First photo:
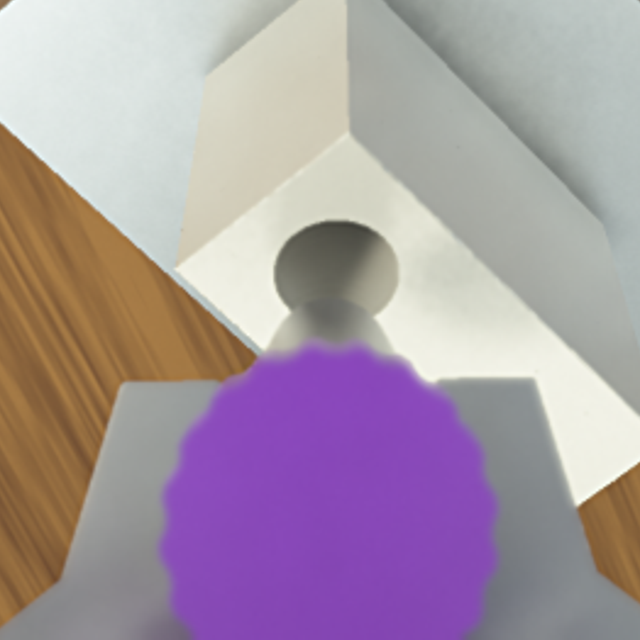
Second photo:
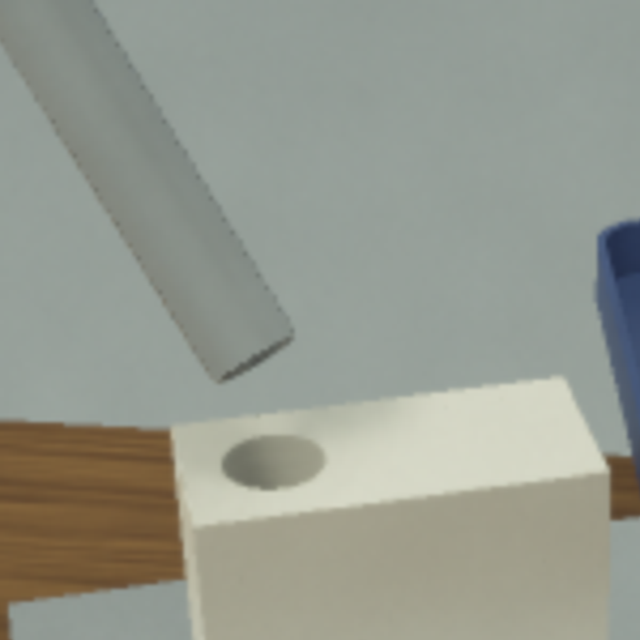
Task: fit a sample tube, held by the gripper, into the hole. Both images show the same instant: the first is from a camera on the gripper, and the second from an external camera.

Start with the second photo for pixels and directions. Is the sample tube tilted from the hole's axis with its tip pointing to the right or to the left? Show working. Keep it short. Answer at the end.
Tip at (256, 359)
50 mm back along its center line: (96, 101)
If it were straight, that would be at (233, 83)
The difference has a component of 142.1 px to the left
At about 6.25 px/mm, that's 142.1 / 6.25 = 22.7 mm
Its back end leans asin(22.7 / 50) = 27° that way, so its tip points to the right
Final answer: Right

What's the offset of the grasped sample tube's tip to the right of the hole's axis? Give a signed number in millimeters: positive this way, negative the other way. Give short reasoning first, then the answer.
Tip at (256, 359), hole at (273, 461)
Gap along the axis ≈ 20.6 mm
Pushed straight in, it lands at (265, 462)
Its miss has a component of 9.0 px to the left
Scale that way ≈ 5.77 px/mm
Offset = 9.0 / 5.77 = 1.6 mm
Final answer: -1.6

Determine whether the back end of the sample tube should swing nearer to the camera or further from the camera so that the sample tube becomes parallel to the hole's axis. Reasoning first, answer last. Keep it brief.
If it were straight, the sample tube would be seen about 61° from end-on
It's seen about 84° from end-on
Its back end leans 84 - 61 = 23° further from the camera, so its tip points nearer to the camera
Final answer: Nearer
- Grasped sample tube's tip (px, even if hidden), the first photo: (329, 363)
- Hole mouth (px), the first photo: (336, 274)
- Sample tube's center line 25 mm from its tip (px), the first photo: (329, 382)
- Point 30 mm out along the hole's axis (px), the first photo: (337, 422)
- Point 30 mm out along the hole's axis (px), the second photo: (261, 309)
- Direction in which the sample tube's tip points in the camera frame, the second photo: [0.50, 0.83, 0.24]
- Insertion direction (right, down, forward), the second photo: [0.00, 0.83, 0.56]
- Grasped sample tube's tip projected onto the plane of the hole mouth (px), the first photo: (329, 267)

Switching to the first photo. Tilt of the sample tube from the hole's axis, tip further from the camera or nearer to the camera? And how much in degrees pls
34 deg further
